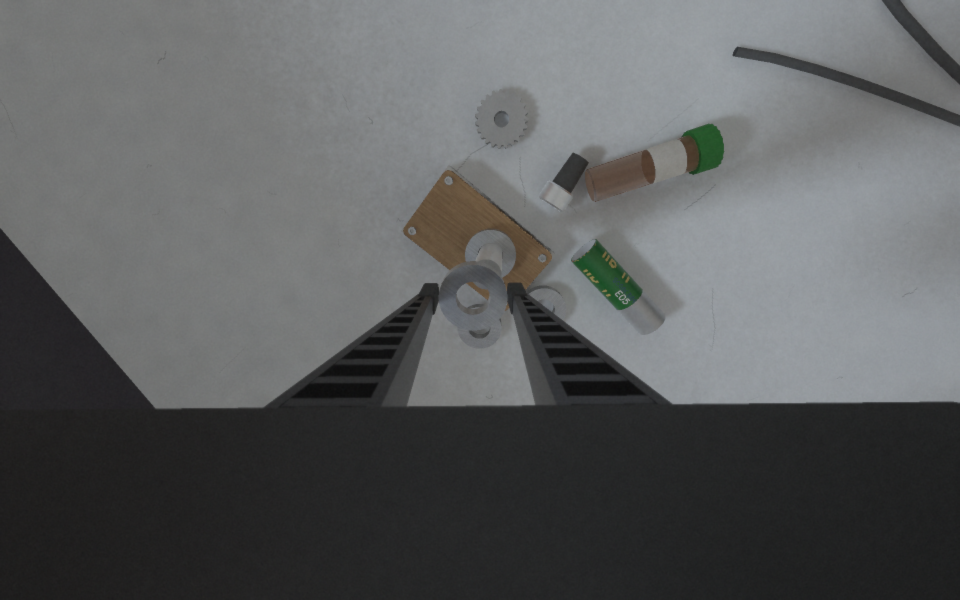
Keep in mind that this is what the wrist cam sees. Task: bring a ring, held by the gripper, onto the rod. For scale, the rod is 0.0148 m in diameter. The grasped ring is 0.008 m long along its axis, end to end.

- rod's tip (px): (486, 274)
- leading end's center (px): (473, 293)
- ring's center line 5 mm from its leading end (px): (473, 296)
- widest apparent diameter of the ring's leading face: 66 px
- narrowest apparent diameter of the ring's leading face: 63 px
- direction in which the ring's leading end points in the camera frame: [-0.01, -0.30, 0.95]
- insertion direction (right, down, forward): [0.07, -0.29, 0.95]

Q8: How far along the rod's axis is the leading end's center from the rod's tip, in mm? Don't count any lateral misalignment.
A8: Unclear when looking along the axis: roughly 0 to 15 mm. A look from the side would help.
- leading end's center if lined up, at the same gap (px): (485, 276)
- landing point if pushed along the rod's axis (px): (474, 290)

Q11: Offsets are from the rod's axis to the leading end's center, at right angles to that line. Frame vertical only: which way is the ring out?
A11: Toward the bottom

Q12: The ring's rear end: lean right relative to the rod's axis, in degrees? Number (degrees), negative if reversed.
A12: 4

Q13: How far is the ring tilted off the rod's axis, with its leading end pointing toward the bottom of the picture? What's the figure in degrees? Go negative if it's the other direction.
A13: -1

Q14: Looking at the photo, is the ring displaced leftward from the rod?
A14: Yes

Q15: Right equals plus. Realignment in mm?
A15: 5.9 mm
